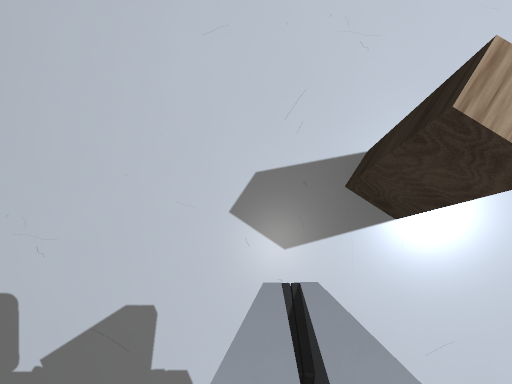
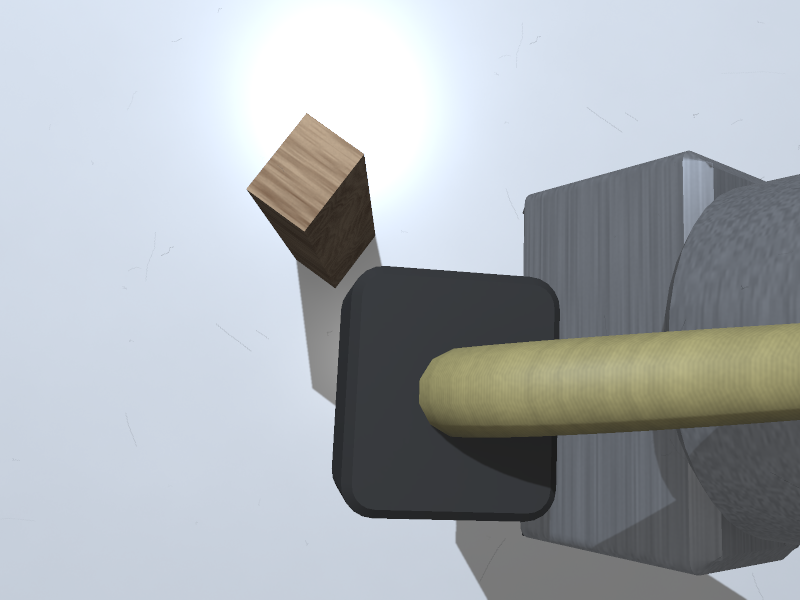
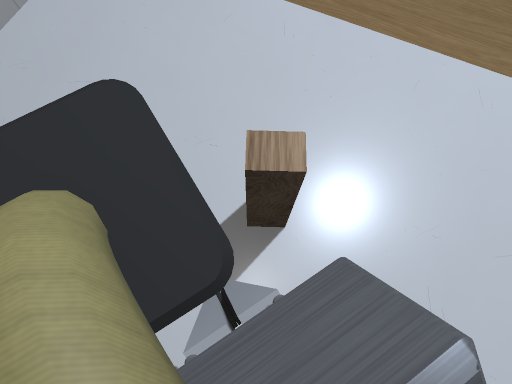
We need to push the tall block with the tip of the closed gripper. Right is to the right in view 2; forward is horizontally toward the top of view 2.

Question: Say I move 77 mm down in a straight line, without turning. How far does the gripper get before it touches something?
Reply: All the way
